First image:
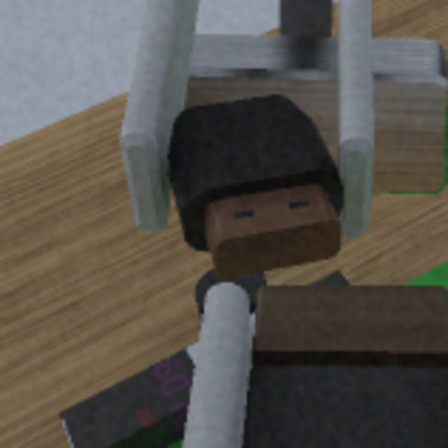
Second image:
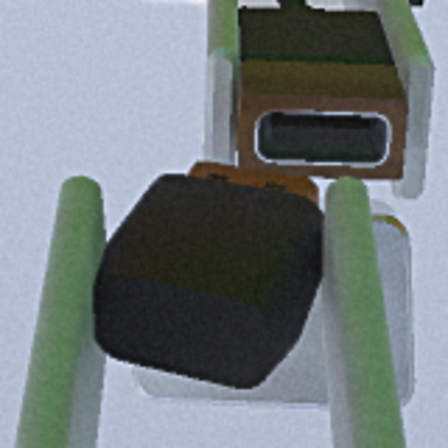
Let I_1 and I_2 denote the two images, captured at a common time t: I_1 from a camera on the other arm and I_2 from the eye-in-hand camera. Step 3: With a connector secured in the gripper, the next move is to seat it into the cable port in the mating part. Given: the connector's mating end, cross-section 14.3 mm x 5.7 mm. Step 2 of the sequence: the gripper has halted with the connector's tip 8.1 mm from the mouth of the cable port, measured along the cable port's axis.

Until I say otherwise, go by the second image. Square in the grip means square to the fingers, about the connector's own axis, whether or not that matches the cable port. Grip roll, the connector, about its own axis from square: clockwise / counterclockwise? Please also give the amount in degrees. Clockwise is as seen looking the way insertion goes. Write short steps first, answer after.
Across its tip, its midline runs from [191, 181] to [319, 203]
Square in the fingers, that would run from [191, 182] to [319, 202]
So it's rolled about 1° clockwise
=> clockwise, 1 deg
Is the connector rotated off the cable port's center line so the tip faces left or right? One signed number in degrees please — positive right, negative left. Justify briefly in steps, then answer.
Tip at [254, 192]
20 mm back along its center line: [195, 299]
If it were straight, that would be at [262, 332]
The difference has a component of 63.2 px left
At about 11.13 px/mm, that's 63.2 / 11.13 = 5.7 mm
Its back end leans asin(5.7 / 20) = 17° that way, so its tip points right
=> 17
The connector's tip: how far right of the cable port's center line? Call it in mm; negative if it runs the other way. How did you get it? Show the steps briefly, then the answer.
Tip at [254, 192], cable port at [322, 138]
Gap along the axis ≈ 8.1 mm
Pushed straight in, it lands at [252, 148]
Its miss has a component of 71.2 px left
Scale that way ≈ 8.67 px/mm
Offset = 71.2 / 8.67 = 8.2 mm
=> -8.2
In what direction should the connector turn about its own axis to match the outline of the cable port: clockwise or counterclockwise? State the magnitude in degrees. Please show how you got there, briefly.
Across its tip, its midline runs from [191, 181] to [319, 203]
Matched to the cable port, that would run from [191, 178] to [319, 206]
So it's rolled about 3° counterclockwise
=> clockwise, 3 deg
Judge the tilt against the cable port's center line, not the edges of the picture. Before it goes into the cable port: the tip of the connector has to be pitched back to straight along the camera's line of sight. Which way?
Toward the lens
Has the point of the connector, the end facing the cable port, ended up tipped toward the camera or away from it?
Away from it
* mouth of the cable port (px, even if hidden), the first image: [353, 322]
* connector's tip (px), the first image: [279, 249]
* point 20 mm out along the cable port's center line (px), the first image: [353, 183]
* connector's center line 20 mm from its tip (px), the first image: [242, 147]
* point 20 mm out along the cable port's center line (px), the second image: [342, 257]
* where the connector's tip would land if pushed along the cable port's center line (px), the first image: [274, 310]
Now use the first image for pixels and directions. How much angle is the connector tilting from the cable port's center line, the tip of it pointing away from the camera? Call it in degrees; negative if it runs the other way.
-8
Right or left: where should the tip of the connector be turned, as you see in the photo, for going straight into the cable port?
left
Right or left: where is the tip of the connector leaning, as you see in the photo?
right
